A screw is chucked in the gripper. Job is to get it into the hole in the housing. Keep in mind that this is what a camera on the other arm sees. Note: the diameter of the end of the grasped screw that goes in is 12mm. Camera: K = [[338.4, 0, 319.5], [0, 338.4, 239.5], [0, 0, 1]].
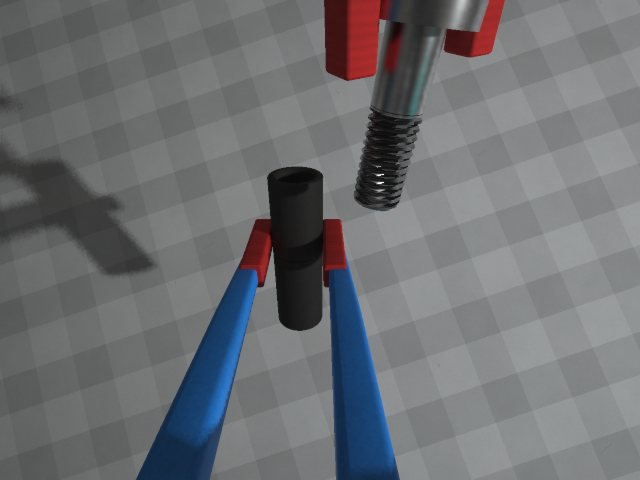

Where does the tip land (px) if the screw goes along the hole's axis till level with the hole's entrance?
[374, 209]

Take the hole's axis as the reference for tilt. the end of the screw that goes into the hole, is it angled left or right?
left

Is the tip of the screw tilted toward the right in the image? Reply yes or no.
no

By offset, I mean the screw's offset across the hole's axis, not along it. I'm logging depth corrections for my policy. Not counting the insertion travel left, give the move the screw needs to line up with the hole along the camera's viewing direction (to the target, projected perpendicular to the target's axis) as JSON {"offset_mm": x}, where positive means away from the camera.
{"offset_mm": 25.3}

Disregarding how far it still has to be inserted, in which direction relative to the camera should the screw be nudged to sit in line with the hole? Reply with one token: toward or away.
away

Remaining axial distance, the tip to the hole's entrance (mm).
2.5 mm

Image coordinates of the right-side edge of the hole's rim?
[314, 175]

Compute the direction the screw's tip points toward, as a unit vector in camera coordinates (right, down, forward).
[-0.11, 0.81, 0.57]

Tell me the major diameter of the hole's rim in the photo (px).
39

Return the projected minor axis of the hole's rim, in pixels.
13

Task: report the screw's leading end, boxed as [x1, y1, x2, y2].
[353, 189, 398, 211]

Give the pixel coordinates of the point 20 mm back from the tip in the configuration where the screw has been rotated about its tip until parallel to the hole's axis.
[383, 118]

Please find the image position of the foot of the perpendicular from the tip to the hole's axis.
[294, 167]

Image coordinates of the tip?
[375, 200]

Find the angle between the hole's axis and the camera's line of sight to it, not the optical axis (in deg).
71

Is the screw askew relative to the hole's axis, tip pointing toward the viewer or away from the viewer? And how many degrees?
5° away

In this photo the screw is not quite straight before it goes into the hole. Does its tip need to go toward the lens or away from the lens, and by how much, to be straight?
Toward the lens, 5°

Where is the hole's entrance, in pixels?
[295, 175]
